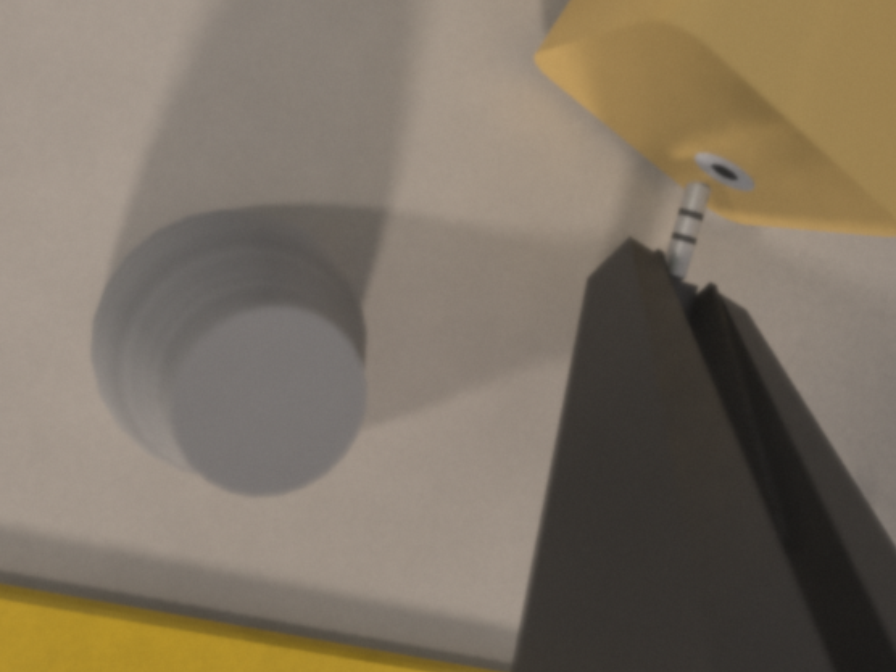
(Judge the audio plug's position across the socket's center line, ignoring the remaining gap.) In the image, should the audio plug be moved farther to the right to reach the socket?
Yes
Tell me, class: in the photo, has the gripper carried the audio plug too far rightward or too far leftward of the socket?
It has carried it too far leftward.
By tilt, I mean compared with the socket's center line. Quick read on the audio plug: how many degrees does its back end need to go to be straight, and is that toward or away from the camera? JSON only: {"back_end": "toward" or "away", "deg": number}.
{"back_end": "toward", "deg": 11}
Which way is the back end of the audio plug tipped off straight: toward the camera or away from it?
The back end is tipped away from the camera.
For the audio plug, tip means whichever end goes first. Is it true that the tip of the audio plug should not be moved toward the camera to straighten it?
Yes
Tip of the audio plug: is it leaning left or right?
Left.
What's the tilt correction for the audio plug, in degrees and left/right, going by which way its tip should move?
14° right
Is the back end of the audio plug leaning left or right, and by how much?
Right, 14°
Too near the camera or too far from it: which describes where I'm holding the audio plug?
Too far from it.
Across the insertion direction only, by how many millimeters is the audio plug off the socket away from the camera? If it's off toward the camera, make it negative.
+1.2 mm
